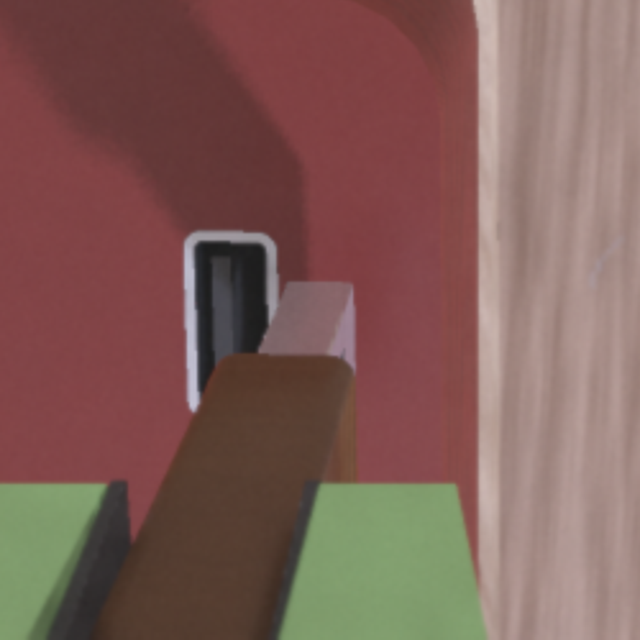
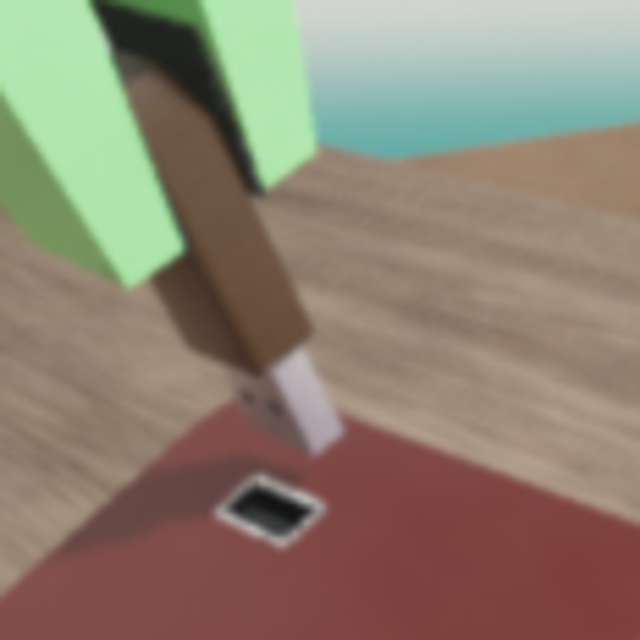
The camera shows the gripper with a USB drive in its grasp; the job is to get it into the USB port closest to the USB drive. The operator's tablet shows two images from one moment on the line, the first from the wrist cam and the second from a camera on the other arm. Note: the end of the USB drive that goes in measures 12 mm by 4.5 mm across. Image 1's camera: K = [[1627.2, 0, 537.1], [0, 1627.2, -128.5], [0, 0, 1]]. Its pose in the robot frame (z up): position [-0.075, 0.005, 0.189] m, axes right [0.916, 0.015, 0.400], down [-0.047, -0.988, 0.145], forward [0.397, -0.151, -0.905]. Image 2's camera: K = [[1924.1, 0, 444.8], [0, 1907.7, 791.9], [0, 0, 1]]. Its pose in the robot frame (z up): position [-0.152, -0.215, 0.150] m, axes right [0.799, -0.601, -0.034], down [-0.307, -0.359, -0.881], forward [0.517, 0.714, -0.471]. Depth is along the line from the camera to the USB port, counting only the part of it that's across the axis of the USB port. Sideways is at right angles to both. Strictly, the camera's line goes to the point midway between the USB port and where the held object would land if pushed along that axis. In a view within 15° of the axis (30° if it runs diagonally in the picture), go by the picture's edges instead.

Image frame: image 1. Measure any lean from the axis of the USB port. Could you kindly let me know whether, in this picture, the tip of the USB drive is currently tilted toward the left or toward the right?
The tip is tilted toward the left.

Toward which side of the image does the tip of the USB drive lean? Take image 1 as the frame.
Left

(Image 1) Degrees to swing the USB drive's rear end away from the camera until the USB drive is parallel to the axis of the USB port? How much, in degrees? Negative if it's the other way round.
-1

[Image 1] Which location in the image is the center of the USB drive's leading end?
(322,362)

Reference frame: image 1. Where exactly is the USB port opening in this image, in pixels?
(232,326)

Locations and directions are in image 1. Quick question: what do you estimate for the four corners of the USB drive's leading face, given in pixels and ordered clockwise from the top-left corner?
(287,279), (353,280), (357,444), (292,442)

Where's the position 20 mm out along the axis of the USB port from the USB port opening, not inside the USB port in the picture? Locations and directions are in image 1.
(145,472)

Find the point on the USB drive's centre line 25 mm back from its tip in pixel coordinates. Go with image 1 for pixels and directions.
(243,596)

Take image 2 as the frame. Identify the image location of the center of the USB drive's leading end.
(298,430)

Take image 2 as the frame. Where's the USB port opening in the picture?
(269,510)

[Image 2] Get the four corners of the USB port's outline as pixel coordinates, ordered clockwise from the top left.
(221,511), (255,480), (320,509), (285,541)

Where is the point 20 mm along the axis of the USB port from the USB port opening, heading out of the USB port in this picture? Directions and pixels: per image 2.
(179,365)

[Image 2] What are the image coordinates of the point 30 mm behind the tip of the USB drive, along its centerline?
(173,191)

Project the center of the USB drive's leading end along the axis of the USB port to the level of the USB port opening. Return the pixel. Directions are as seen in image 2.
(318,465)

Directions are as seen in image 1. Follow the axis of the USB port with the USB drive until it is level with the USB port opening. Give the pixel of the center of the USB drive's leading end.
(337,330)

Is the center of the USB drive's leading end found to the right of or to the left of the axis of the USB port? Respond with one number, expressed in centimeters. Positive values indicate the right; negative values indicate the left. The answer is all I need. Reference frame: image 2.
0.70

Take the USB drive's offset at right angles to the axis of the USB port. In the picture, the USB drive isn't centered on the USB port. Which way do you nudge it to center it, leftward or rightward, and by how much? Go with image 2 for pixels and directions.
Leftward, 7.0 mm
